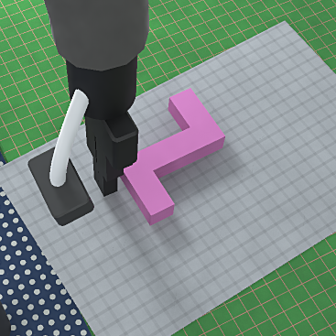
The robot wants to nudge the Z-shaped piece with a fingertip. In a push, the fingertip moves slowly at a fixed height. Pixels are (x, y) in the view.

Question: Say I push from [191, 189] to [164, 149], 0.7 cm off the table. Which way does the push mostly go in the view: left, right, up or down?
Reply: up

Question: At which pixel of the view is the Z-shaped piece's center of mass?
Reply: [171, 154]

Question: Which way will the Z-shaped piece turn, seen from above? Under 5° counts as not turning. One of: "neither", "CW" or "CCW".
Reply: neither
